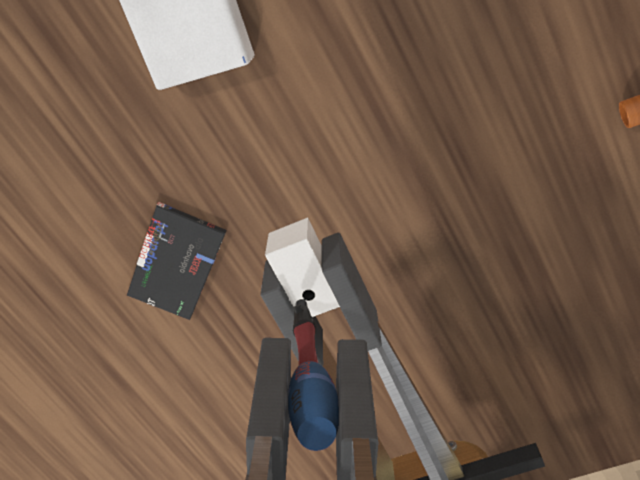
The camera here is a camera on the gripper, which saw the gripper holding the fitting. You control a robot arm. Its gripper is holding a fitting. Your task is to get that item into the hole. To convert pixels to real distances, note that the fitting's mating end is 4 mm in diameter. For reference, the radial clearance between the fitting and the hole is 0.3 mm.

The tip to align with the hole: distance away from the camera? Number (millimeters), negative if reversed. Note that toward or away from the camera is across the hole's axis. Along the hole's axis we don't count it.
-1.7

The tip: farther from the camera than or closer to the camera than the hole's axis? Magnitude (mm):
Farther, 1.7 mm
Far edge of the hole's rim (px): (308, 300)
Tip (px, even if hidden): (301, 303)
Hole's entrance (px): (308, 295)

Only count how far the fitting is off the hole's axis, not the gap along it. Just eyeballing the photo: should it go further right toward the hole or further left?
It should go further right.
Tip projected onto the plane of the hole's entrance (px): (301, 299)
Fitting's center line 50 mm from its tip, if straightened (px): (295, 409)
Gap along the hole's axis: 2.8 mm
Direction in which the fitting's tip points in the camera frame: [-0.07, -0.28, 0.96]
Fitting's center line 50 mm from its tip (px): (310, 378)

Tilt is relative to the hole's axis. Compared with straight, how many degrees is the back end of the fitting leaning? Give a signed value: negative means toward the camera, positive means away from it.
-11°
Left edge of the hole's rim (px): (301, 294)
